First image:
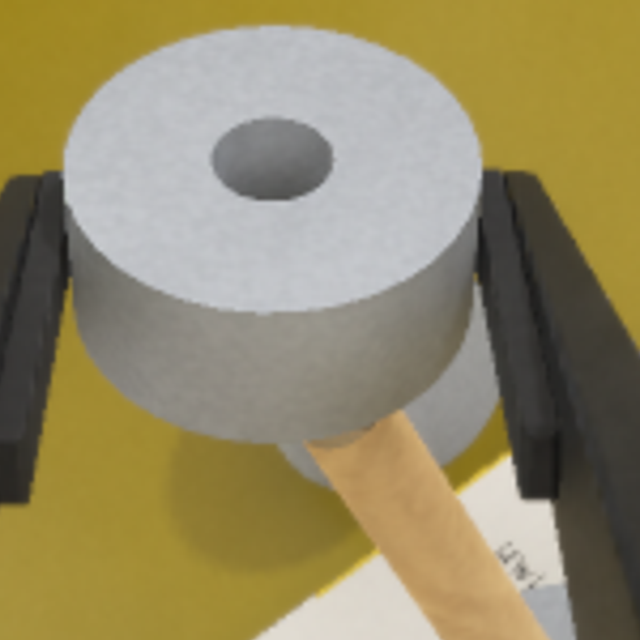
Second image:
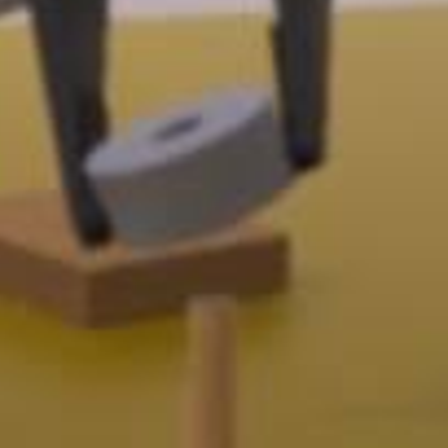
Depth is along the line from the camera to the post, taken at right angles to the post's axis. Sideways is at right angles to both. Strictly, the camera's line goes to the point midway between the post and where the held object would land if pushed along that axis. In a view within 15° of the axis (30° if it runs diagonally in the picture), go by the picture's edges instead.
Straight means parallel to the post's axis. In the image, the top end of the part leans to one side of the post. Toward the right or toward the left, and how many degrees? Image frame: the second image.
Toward the left, 23°

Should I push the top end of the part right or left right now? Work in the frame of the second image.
Right

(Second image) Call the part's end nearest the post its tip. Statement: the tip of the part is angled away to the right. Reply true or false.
true

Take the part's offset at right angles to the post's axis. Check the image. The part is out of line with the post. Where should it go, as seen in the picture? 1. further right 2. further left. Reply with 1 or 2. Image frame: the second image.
1

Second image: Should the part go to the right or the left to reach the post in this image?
The right

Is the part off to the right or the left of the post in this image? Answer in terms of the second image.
The left

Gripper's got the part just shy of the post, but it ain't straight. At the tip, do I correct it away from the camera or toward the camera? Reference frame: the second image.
Toward

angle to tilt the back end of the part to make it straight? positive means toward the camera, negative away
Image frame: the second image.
-4°
